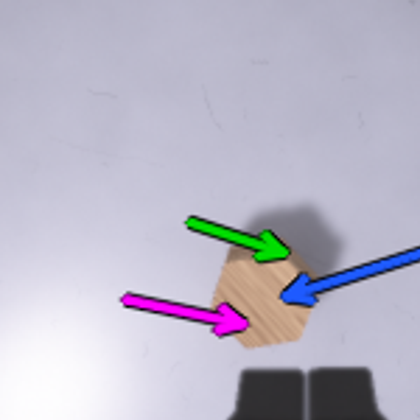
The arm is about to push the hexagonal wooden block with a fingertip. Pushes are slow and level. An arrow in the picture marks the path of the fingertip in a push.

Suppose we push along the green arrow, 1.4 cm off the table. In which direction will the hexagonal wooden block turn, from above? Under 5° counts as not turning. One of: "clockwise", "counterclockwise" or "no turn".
clockwise
